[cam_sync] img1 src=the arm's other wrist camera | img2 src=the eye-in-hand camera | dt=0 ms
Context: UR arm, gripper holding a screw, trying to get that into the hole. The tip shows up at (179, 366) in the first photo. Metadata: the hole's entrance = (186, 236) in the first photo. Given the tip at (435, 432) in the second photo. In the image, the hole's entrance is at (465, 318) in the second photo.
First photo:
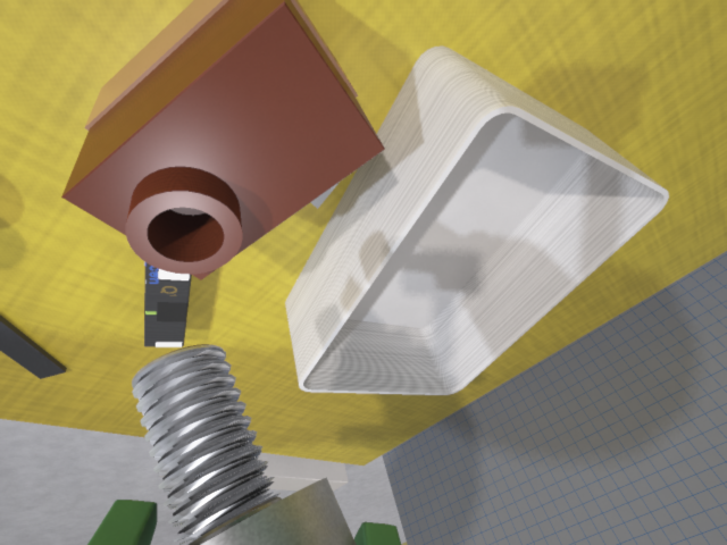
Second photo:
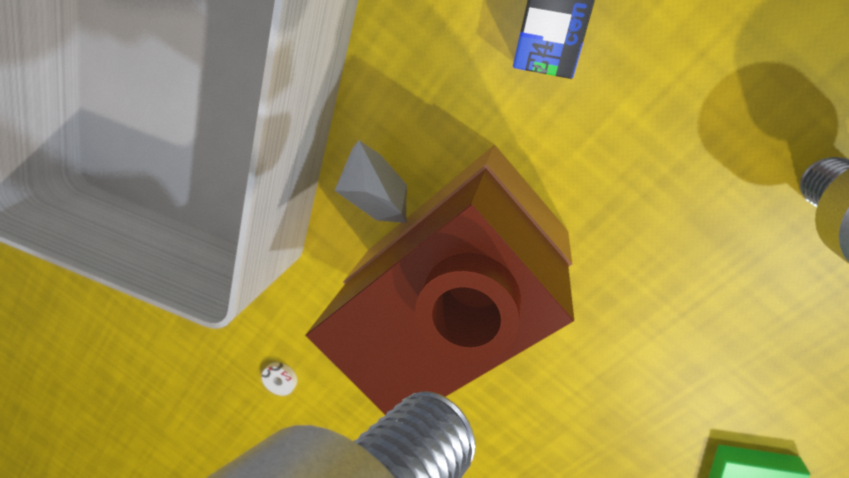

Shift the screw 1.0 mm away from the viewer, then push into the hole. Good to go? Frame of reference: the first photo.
Not yet. Tilt the screw's back end 18° to the left and 10° toward the viewer, pivoting on its tip. Then make that move, and push it straight in.
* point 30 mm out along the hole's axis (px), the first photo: (182, 314)
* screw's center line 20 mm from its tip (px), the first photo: (209, 454)
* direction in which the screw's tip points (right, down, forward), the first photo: [-0.47, -0.79, 0.40]
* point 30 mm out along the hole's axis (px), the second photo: (448, 382)
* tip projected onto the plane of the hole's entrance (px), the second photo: (465, 320)
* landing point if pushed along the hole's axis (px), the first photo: (186, 233)
